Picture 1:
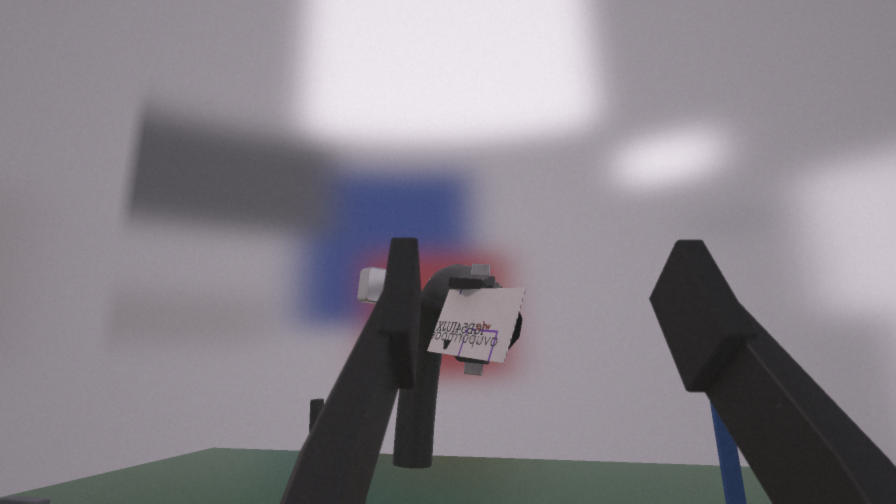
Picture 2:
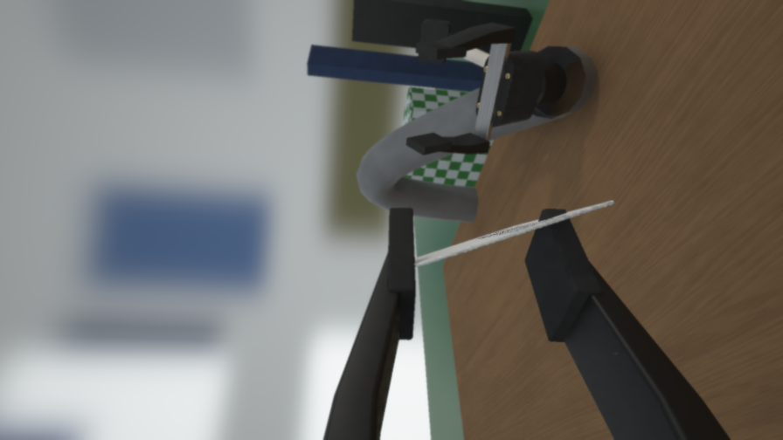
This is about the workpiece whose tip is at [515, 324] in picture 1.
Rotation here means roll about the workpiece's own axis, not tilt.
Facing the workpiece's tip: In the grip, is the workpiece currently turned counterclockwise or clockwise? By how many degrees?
18° clockwise

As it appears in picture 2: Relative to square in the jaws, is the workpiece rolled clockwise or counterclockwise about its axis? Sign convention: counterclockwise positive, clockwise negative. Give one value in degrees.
18

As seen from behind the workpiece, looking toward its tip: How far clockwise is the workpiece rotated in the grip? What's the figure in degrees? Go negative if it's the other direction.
-18
